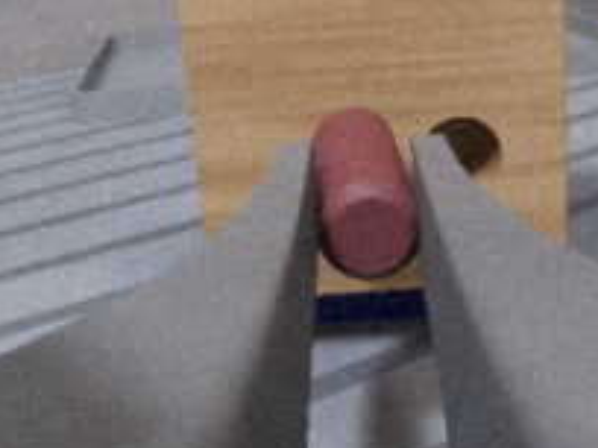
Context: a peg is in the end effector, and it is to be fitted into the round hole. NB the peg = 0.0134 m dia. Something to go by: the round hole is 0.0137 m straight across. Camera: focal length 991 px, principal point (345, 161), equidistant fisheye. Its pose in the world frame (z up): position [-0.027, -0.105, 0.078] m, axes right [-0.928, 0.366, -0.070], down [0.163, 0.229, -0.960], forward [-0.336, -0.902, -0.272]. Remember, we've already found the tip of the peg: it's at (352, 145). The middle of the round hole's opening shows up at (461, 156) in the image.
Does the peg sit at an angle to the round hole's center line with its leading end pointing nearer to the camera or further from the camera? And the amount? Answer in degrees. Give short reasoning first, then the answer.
Leading end at (352, 145)
30 mm back along its center line: (365, 209)
If it were straight, that would be at (354, 203)
The difference has a component of 8.6 px further from the camera
At about 7.21 px/mm, that's 8.6 / 7.21 = 1.2 mm
Its back end leans asin(1.2 / 30) = 2° that way, so its leading end points nearer to the camera
=> 2° nearer
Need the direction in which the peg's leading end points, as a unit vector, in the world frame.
[-0.32, -0.95, 0.03]
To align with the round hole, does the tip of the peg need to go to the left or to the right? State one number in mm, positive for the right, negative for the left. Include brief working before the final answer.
Leading end at (352, 145), round hole at (461, 156)
Gap along the axis ≈ 2.3 mm
Pushed straight in, it lands at (352, 141)
Its miss has a component of 102.7 px to the left
Scale that way ≈ 6.12 px/mm
Offset = 102.7 / 6.12 = 16.8 mm
=> 16.8
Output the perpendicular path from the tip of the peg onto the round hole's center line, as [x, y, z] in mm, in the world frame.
[-16.4, 6.5, -3.8]
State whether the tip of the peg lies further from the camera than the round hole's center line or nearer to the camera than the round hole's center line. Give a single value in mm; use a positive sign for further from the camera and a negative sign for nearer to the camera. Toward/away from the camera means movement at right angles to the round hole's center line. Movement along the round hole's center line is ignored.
-6.6
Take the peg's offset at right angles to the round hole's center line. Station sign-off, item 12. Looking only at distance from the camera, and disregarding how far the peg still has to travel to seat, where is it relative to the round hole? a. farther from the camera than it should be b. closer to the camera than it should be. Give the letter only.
b
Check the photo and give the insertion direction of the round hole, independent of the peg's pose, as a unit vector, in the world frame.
[-0.37, -0.93, 0.00]
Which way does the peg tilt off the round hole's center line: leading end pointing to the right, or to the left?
left
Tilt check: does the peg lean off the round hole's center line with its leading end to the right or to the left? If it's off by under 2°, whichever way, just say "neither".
left
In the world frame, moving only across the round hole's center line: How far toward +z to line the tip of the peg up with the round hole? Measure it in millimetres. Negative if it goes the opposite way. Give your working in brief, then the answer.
Move to the right ≈ 16.8 mm, along [-0.92, 0.36, 0.16]
Move further from the camera ≈ 6.6 mm, along [-0.15, 0.06, -0.99]
z: 16.8 × 0.16 + 6.6 × -0.99 = -3.8 mm
=> -3.8
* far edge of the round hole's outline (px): (469, 195)
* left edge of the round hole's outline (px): (420, 165)
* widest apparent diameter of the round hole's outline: 83 px
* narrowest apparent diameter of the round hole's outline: 79 px
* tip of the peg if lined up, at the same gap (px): (462, 160)
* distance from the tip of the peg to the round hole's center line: 18.0 mm
